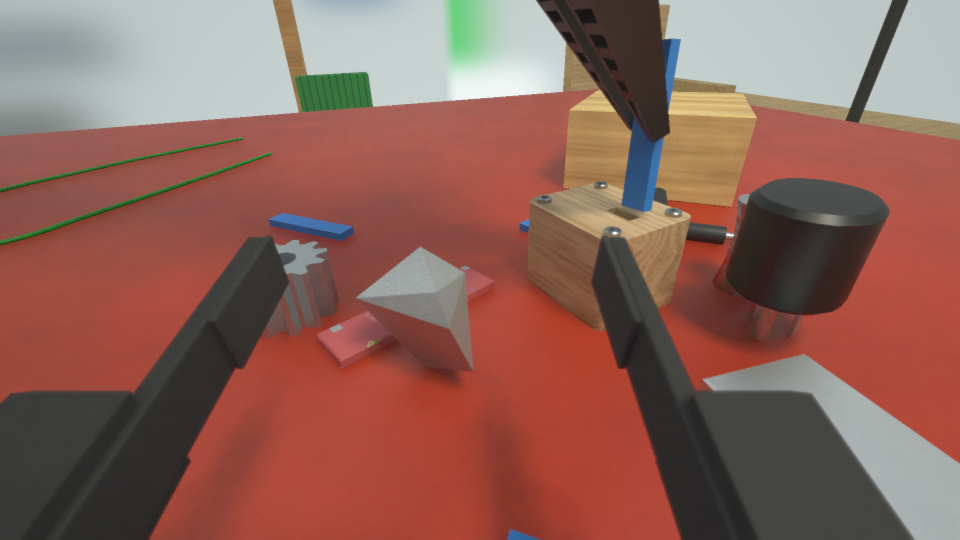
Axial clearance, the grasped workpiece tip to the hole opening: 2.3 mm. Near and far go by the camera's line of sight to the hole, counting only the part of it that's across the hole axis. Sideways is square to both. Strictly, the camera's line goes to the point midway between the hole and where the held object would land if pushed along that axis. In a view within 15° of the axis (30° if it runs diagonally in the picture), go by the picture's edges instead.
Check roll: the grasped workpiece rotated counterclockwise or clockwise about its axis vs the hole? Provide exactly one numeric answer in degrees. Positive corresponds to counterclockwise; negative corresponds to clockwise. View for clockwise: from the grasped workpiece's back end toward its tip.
-2
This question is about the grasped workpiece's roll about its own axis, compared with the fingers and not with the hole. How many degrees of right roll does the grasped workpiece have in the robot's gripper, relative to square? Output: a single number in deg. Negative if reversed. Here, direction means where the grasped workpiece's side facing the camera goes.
21
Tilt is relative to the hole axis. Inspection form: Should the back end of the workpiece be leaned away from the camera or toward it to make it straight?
The back end should be leaned 6° toward the camera.
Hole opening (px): (622,213)
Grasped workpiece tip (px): (636,207)
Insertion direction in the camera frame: [0.03, 0.87, 0.50]
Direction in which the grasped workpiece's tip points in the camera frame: [0.00, 0.91, 0.42]
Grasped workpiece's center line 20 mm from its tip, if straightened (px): (645,151)
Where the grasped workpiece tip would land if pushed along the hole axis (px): (635,213)
